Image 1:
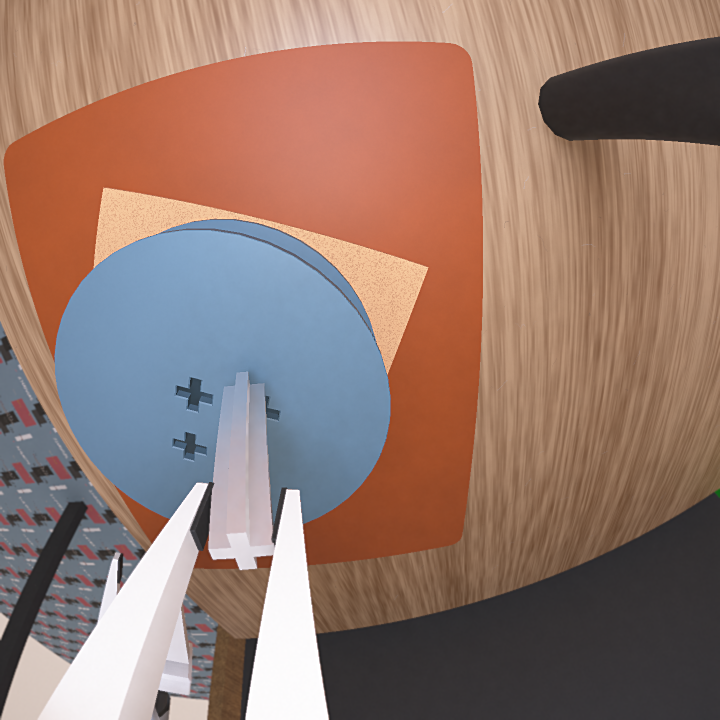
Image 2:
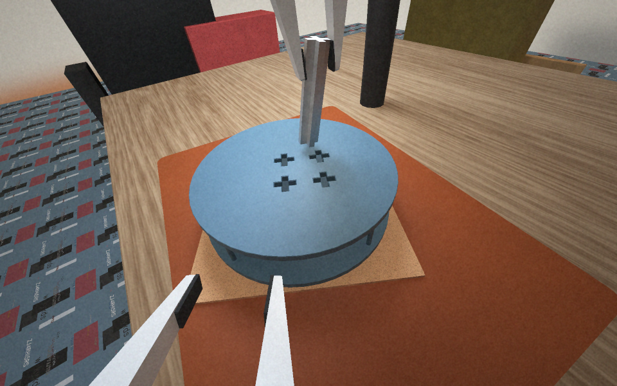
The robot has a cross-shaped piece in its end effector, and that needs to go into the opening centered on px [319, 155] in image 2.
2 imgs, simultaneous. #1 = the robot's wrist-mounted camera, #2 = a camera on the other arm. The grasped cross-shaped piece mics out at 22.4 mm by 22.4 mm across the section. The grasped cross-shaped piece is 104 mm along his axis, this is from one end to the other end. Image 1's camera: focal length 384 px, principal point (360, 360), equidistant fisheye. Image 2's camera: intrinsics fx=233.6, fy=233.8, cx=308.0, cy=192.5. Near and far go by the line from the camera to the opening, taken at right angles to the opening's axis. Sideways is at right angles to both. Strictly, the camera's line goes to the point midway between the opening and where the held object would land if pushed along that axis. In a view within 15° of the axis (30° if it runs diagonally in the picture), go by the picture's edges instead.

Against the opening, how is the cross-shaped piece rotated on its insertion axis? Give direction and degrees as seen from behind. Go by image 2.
Anticlockwise 16°

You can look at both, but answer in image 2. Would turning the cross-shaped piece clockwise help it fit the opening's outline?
Yes.

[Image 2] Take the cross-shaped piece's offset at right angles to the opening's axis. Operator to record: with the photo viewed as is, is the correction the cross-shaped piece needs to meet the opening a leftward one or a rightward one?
Rightward

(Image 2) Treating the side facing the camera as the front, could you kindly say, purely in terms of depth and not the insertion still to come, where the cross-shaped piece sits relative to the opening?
Behind it

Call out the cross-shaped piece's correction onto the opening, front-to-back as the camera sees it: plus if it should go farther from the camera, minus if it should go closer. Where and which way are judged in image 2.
-17.2 mm

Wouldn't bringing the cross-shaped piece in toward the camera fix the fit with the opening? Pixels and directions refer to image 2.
Yes

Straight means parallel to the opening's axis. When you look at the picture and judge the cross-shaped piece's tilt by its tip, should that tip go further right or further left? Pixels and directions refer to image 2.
The tip should go further right.

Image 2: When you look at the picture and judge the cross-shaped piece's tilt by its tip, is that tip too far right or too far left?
The tip is too far left.
